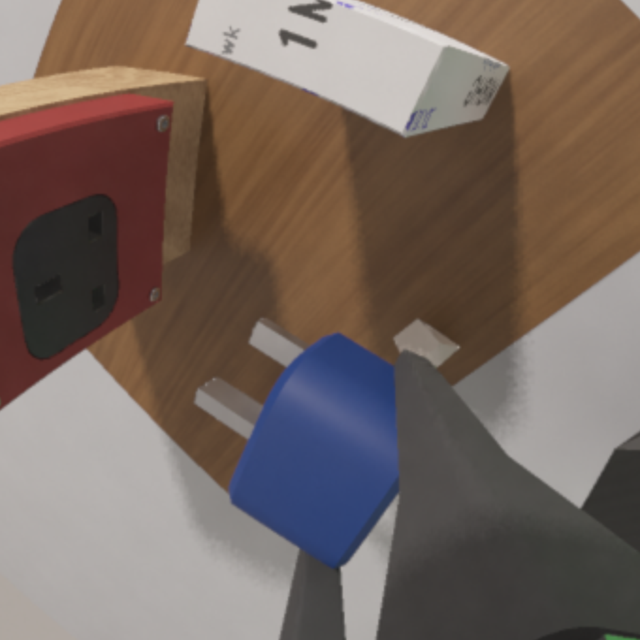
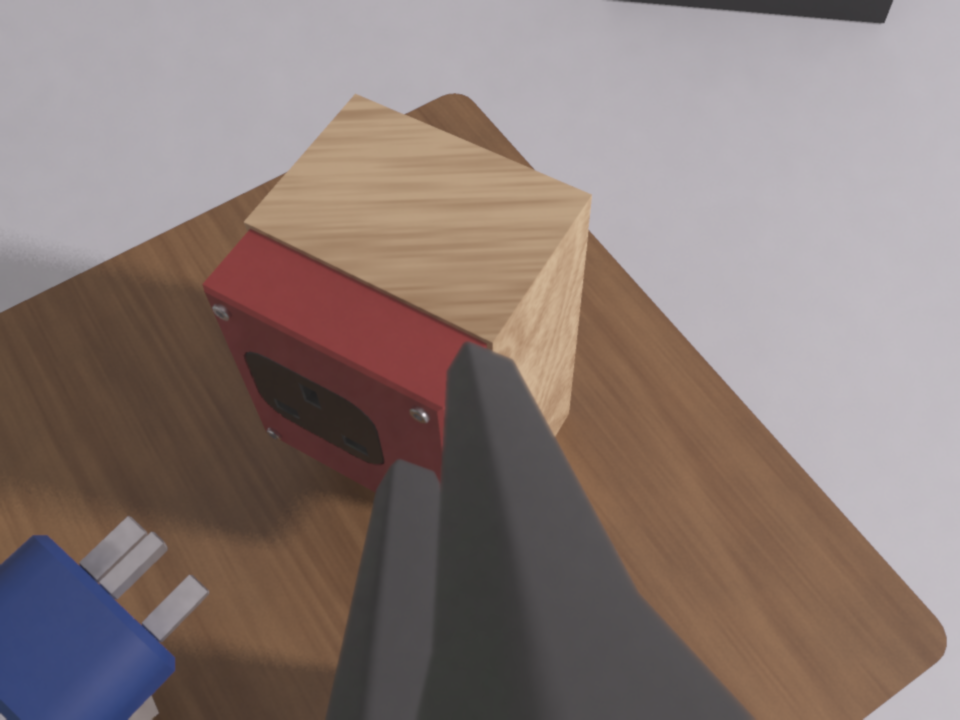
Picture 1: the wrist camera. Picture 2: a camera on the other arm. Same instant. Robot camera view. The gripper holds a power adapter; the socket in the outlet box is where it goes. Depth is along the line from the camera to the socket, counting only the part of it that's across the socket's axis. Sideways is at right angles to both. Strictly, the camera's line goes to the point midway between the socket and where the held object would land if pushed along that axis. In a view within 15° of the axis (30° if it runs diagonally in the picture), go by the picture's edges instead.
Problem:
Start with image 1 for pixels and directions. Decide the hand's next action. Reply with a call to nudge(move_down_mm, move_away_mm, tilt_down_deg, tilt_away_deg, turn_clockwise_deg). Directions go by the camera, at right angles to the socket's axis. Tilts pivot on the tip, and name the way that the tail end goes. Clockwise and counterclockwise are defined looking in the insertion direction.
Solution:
nudge(-5.7, -12.9, -7, -7, -13)
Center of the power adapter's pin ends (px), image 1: x=221, y=377
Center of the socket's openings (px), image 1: x=71, y=277
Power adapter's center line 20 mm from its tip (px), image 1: x=289, y=422
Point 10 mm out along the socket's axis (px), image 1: x=95, y=289
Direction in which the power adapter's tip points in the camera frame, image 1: [-0.85, -0.53, 0.03]
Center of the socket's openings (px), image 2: x=314, y=410
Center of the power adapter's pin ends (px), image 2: x=165, y=546
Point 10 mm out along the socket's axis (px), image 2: x=292, y=440
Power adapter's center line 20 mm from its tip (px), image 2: x=101, y=608
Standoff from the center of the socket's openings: 47.3 mm
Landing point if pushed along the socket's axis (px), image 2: x=278, y=398
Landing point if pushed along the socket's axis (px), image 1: x=89, y=310

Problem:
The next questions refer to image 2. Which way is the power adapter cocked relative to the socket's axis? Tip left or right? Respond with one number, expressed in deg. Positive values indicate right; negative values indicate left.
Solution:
9

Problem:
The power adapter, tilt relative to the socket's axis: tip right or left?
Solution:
Right
